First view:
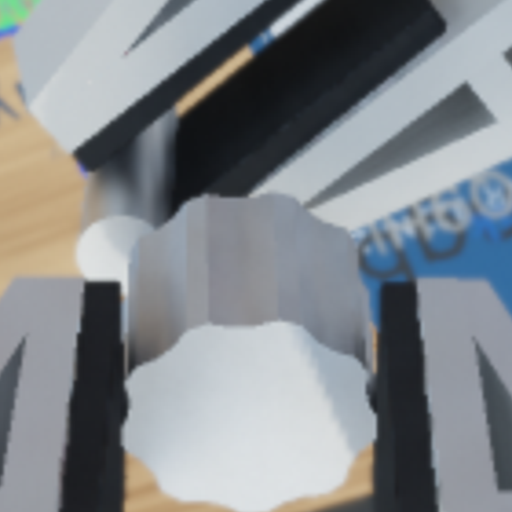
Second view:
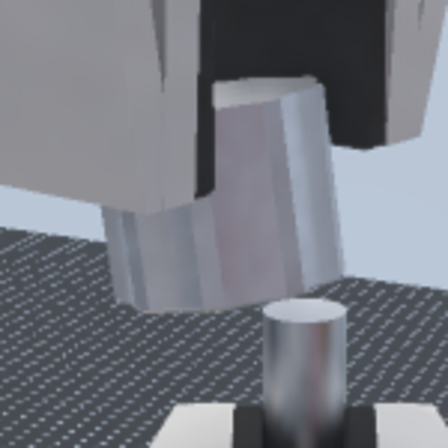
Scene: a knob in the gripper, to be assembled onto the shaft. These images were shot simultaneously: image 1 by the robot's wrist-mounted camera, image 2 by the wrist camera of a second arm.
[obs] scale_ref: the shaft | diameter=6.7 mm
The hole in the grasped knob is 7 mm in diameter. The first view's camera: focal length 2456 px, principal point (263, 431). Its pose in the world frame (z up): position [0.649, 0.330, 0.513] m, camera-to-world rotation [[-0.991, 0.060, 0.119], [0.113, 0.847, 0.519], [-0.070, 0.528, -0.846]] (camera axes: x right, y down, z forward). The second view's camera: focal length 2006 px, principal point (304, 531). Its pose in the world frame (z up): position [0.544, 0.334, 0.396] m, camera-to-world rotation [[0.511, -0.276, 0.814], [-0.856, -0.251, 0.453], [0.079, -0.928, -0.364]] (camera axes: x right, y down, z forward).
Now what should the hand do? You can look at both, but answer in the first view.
Swing the knob's tail end 8° towards the camera, pivoting on its leading end. Move the knob 9 mm left. Then push it straight on.
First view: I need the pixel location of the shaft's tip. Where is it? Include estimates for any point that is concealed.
(122, 255)
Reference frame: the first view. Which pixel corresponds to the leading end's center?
(245, 286)
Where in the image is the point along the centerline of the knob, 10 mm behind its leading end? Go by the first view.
(247, 377)
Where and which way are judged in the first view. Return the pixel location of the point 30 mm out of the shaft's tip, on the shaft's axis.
(100, 496)
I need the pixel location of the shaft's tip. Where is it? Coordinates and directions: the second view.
(304, 310)
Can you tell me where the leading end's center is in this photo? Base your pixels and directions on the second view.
(231, 285)
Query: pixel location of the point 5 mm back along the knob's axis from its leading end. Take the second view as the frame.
(222, 220)
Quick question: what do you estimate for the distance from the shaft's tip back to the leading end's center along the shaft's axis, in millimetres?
4
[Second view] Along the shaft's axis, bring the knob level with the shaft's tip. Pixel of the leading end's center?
(232, 336)
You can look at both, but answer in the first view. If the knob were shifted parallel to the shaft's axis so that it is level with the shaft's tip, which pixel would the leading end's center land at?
(245, 257)
